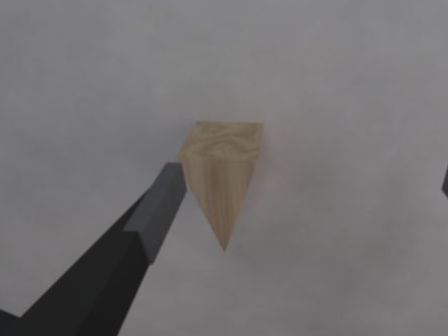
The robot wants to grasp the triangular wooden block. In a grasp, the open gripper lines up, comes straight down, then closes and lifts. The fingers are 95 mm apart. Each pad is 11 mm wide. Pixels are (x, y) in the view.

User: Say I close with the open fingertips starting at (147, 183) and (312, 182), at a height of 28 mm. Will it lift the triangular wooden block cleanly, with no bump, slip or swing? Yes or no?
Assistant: Yes
